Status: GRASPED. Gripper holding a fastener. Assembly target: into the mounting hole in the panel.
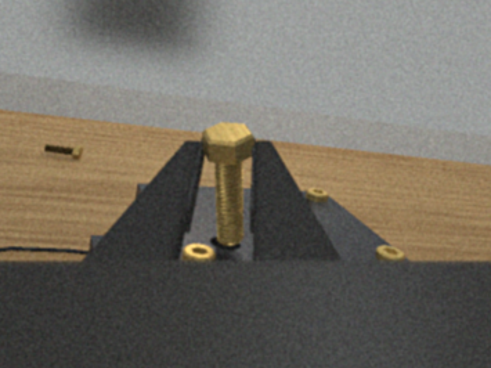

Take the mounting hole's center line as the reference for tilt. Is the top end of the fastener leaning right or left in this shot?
Left.
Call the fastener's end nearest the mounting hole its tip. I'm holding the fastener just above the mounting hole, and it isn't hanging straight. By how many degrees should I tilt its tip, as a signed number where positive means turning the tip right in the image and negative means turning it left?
-10°
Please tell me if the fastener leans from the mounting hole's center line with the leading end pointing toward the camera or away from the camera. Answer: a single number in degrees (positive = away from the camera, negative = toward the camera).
+14
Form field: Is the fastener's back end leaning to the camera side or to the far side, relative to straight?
The back end leans 14° to the camera side.
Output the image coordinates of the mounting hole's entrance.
(225, 243)
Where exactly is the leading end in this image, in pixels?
(230, 237)
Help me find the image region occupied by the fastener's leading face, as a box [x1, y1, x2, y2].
[217, 229, 243, 245]
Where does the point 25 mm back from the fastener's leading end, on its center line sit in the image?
(227, 133)
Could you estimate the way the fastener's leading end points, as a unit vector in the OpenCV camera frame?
[0.00, 0.93, 0.37]
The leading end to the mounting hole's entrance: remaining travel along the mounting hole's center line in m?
0.0020 m
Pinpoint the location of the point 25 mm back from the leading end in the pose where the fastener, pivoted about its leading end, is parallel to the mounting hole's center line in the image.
(250, 126)
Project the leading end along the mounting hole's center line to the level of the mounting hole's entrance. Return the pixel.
(228, 246)
